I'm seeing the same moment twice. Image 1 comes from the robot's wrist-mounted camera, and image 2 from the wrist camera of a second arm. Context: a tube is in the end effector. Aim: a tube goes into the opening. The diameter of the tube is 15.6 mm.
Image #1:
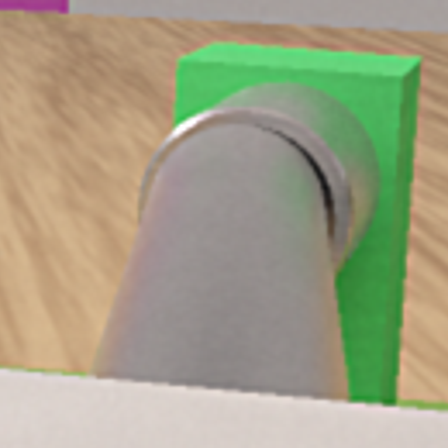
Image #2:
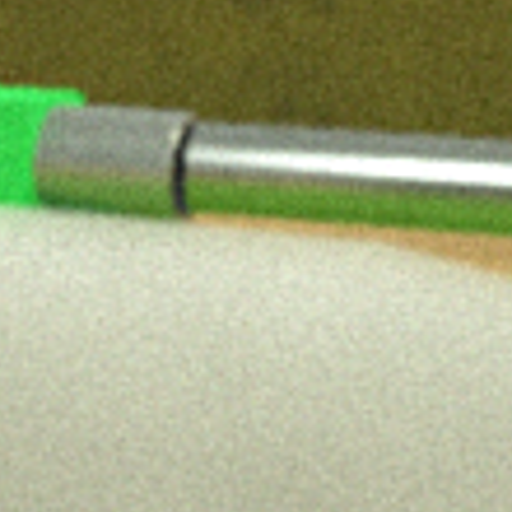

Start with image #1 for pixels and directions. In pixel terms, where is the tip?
x=236, y=211

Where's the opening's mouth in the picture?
x=244, y=216

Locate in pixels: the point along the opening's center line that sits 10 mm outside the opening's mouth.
x=227, y=232

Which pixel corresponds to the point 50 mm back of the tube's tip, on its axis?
x=225, y=321

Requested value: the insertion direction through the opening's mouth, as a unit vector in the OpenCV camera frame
[0.11, -0.19, 0.98]

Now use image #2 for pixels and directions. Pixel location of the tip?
x=195, y=168

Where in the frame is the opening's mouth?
x=189, y=170

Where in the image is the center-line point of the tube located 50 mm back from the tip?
x=496, y=188

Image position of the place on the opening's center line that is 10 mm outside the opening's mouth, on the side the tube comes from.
x=245, y=174

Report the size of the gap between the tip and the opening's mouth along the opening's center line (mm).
1.2 mm

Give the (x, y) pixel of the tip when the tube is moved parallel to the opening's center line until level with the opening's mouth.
x=188, y=167

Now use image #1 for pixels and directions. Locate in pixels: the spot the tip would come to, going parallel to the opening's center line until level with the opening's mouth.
x=238, y=209

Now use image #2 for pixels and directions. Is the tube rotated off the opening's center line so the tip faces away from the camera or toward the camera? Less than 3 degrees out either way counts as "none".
toward

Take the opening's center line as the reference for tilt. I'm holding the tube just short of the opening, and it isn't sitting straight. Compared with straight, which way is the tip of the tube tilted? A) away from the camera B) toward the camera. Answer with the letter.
B

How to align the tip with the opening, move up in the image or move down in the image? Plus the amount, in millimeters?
down, 0.4 mm

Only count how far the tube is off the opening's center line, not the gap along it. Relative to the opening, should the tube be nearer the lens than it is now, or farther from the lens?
Farther

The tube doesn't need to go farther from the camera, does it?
Yes, it does.

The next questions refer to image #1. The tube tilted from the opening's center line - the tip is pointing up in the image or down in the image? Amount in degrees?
up, 1 degree
